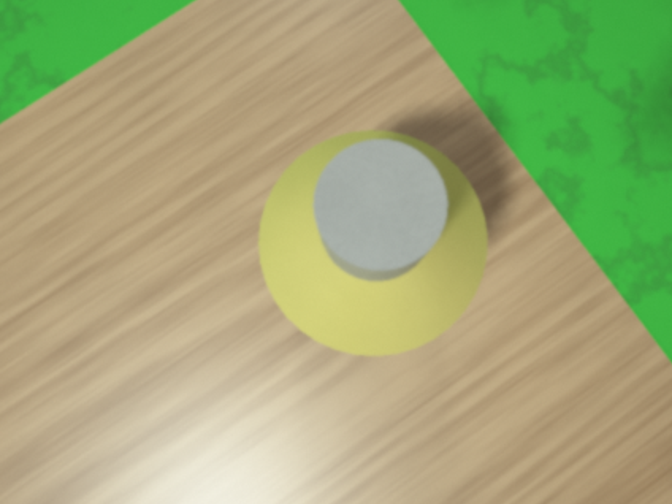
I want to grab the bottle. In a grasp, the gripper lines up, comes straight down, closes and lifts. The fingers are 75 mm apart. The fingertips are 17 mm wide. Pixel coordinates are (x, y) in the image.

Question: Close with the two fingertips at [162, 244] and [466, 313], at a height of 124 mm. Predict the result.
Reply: It slips out as the fingers close.
